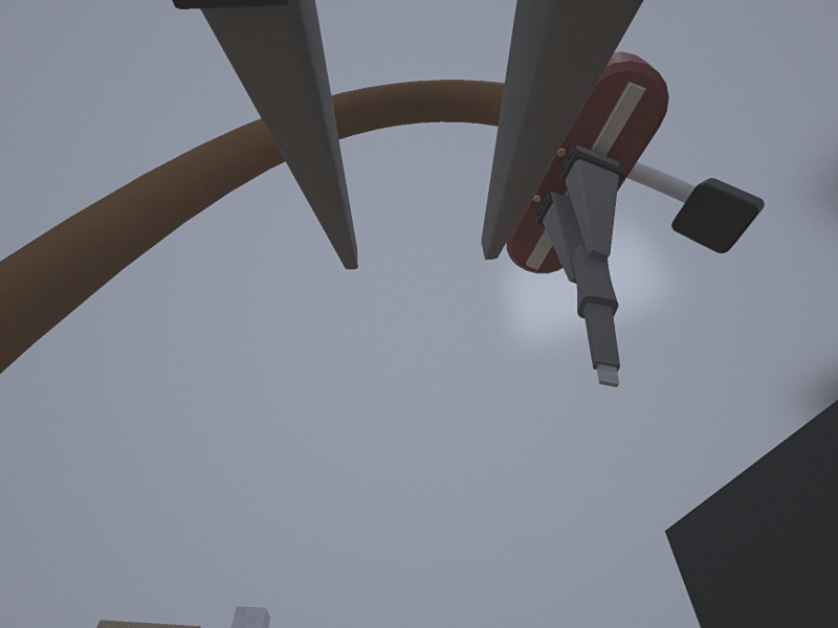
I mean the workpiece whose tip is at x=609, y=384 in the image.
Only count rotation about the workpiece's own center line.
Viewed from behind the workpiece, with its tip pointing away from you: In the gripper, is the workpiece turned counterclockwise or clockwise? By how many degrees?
clockwise, 14°
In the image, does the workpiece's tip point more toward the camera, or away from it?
toward
